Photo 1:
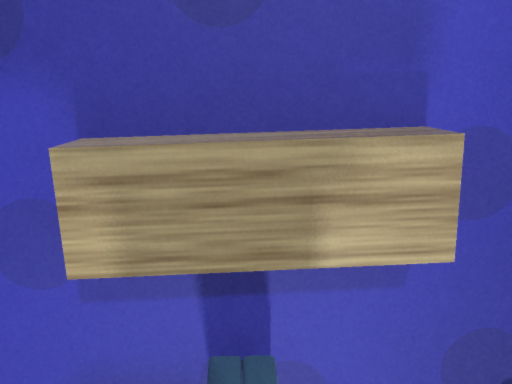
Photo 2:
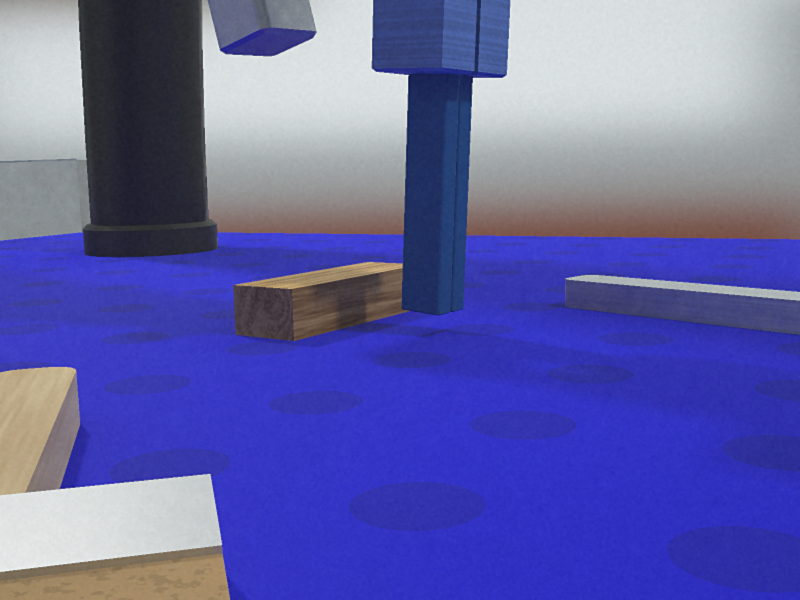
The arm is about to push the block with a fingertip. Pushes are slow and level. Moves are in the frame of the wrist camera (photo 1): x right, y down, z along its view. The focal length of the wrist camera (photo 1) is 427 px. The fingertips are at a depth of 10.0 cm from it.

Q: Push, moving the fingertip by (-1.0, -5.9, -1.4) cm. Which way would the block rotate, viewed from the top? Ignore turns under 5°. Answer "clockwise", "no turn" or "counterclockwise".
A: clockwise

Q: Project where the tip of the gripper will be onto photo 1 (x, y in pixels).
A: (188, 118)

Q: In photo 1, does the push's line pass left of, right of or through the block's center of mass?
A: Left of it

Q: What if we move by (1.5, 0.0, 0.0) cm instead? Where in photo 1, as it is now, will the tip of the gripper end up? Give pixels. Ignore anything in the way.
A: (306, 382)

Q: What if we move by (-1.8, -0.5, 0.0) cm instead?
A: (166, 361)
